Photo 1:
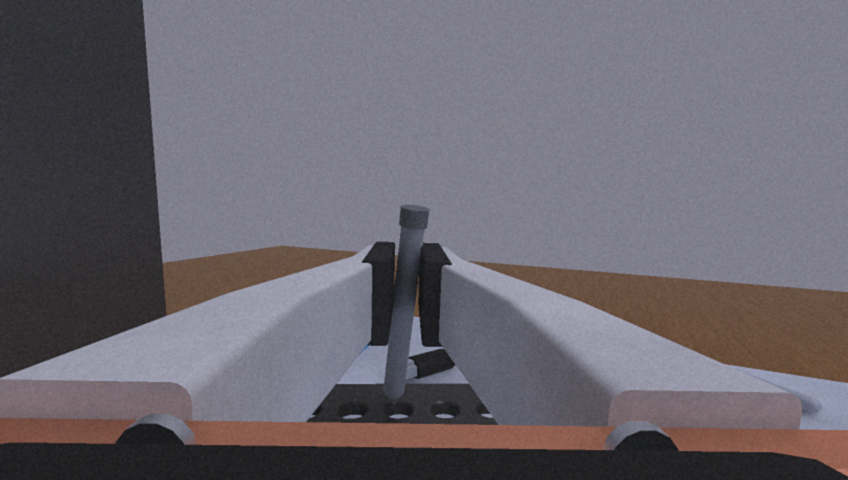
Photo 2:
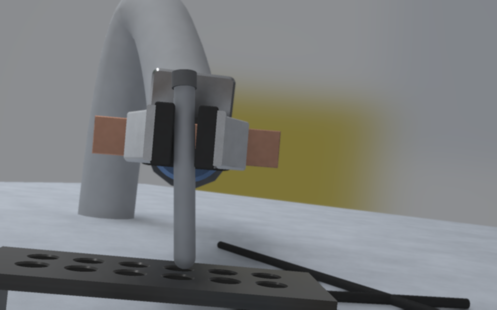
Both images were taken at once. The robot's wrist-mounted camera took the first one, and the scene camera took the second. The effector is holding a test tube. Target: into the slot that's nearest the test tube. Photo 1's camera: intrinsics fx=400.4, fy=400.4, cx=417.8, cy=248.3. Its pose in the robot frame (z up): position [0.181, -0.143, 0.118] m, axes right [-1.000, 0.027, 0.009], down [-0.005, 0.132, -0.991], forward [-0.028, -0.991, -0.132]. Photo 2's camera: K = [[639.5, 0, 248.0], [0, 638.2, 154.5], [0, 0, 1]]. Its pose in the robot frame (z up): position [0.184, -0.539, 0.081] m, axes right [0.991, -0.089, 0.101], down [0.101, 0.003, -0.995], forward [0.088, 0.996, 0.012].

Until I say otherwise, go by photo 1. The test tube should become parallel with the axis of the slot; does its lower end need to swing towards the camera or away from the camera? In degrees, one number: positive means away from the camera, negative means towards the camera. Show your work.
If it were straight, the test tube would be seen about 62° from end-on
It's seen about 52° from end-on
Its top leans 62 - 52 = 10° towards the camera, so its lower end points away from the camera
Answer: -10

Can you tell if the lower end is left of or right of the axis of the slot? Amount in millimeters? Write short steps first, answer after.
Lower end at (393, 397), slot at (398, 409)
Gap along the axis ≈ 3.7 mm
Pushed straight in, it lands at (393, 405)
Its miss has a component of 5.7 px left
Scale that way ≈ 2.51 px/mm
Offset = 5.7 / 2.51 = 2.3 mm
Answer: 2.3 mm left

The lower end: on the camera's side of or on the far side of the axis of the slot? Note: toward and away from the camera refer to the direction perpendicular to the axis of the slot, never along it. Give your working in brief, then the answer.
Photo 1: lower end at (393, 397), slot at (398, 409)
Photo 2: lower end at (184, 268), slot at (177, 276)
Let g be the gap along the axis, d the offset away from photo 1's camera, and s the offset to the right in photo 1
s ≈ -2.3 mm
In photo 1 it looks 4.6 mm out along the axis: 0.87 g + 0.49 d = 4.6
In photo 2 it looks 3.1 mm out along the axis: 0.98 g - 0.18 d = 3.1
Solving: g = 3.7 mm, d = 2.8 mm
Answer: far side

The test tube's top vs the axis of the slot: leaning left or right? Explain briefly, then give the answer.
Lower end at (393, 397)
50 mm back along its center line: (406, 281)
If it were straight, that would be at (393, 274)
The difference has a component of 13.2 px right
At about 2.67 px/mm, that's 13.2 / 2.67 = 4.9 mm
Its top leans asin(4.9 / 50) = 6° that way, so its lower end points left
Answer: right
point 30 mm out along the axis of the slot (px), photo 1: (398, 336)
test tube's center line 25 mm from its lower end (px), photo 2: (184, 203)
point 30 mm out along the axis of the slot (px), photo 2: (185, 199)
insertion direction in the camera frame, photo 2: [-0.10, 0.99, -0.01]
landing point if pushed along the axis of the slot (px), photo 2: (183, 278)

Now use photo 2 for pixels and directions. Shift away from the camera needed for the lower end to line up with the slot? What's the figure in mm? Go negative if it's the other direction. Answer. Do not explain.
2.8

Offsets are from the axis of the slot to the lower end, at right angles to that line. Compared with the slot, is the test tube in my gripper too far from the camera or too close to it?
It's too close to the camera.
